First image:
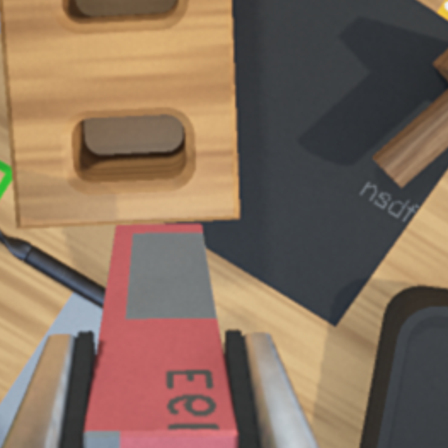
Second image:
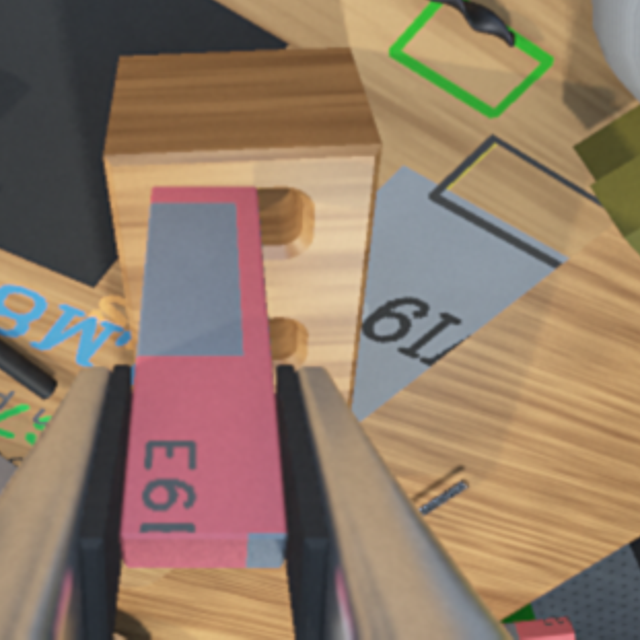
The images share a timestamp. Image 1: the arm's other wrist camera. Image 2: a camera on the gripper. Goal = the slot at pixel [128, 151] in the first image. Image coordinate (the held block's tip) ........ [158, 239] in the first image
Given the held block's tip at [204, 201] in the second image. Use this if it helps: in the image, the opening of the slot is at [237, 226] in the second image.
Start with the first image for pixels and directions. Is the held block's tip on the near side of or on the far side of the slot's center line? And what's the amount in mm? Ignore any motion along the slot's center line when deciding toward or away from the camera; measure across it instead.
13.3 mm to the far side
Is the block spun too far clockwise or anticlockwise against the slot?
clockwise
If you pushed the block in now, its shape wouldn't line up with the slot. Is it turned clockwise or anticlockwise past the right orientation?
It's turned clockwise past it.
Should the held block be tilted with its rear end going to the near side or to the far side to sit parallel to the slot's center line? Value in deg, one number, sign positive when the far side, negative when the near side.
0
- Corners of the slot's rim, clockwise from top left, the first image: [68, 121], [184, 115], [187, 181], [73, 187]
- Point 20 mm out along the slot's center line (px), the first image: [122, 186]
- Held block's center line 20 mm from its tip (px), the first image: [159, 297]
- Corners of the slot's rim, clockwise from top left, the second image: [169, 199], [305, 194], [302, 252], [174, 256]
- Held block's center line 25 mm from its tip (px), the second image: [204, 331]
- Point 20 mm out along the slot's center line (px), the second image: [243, 316]
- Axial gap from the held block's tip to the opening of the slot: 9.6 mm
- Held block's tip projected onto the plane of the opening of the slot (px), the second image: [203, 162]
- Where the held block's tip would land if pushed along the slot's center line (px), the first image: [158, 219]
